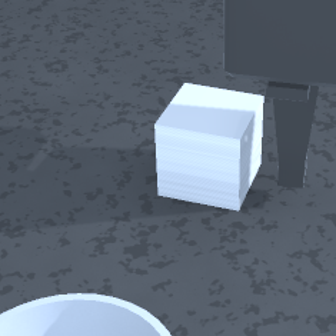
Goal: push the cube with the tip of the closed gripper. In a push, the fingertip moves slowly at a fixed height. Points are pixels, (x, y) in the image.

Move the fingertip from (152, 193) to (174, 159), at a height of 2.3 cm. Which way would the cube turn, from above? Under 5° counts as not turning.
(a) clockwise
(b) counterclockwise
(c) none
a

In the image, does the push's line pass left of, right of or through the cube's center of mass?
Left of it

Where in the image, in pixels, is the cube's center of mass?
(211, 145)

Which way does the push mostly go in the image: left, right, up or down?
up
